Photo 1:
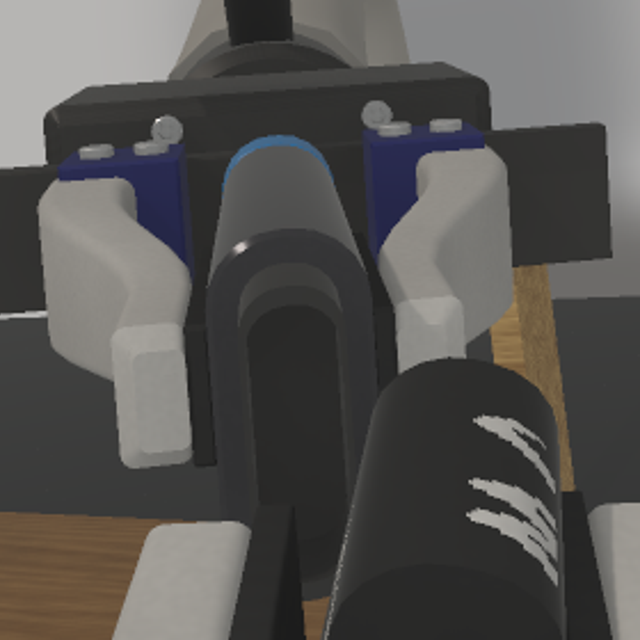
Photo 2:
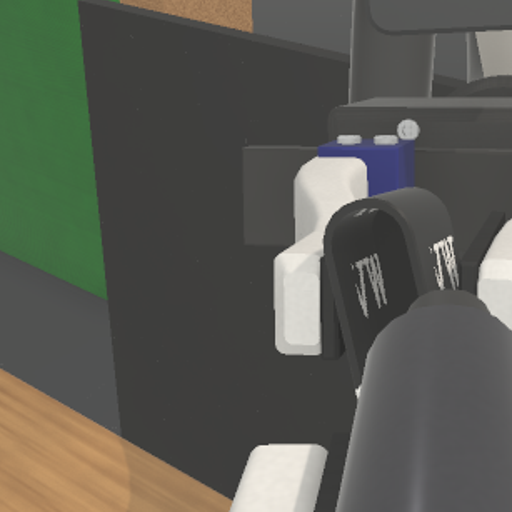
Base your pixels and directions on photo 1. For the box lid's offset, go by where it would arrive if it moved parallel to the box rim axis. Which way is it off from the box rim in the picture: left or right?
Right

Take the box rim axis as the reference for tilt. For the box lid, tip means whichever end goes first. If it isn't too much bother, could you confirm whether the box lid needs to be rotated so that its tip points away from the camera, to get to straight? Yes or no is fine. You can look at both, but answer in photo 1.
Yes

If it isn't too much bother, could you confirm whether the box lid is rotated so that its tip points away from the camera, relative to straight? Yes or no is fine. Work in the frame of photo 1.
No

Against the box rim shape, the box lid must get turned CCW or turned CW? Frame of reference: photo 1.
CCW

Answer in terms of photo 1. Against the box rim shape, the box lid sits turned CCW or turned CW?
CW

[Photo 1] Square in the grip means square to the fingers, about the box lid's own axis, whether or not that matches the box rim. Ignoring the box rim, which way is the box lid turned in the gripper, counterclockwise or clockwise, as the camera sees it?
It's turned clockwise in the gripper.

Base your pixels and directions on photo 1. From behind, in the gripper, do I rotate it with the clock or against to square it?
against

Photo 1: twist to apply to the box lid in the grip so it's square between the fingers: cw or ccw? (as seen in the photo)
ccw

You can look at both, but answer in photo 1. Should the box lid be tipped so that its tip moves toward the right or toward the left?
Its tip should move toward the left.

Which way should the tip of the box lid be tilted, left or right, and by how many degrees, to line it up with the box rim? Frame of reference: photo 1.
Left, 14.5 degrees
